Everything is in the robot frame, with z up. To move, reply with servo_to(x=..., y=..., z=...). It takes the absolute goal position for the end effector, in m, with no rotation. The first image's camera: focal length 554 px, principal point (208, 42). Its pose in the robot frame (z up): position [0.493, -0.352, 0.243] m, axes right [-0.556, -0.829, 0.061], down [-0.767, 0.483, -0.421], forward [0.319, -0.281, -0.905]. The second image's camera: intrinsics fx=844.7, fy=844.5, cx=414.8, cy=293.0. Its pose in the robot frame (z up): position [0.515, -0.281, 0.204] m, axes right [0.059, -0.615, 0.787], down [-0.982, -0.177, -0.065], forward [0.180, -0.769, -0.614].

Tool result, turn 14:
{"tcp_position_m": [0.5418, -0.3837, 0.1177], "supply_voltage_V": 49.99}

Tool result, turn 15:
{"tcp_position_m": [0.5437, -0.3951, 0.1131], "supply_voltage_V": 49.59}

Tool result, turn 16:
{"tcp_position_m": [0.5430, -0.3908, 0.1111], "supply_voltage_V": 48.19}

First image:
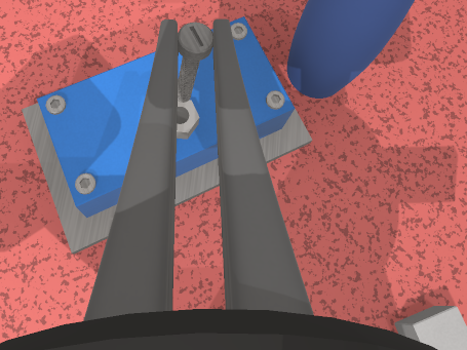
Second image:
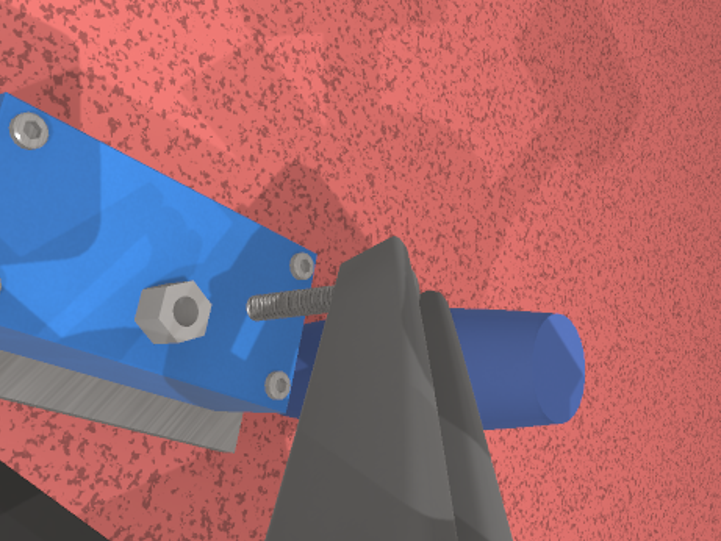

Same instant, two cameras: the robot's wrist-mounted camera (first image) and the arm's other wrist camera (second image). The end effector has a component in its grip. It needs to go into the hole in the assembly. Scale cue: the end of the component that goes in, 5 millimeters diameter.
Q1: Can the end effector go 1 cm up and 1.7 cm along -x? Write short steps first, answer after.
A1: Now at [0.5430, -0.3908, 0.1111]
Move by [-0.0170, 0.0000, 0.0100]
x: 0.5430 - 0.0170 = 0.5260
y: -0.3908 + 0.0000 = -0.3908
z: 0.1111 + 0.0100 = 0.1211
Answer: servo_to(x=0.5260, y=-0.3908, z=0.1211)
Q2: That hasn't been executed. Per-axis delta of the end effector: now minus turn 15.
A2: [-0.0007, 0.0043, -0.0020]
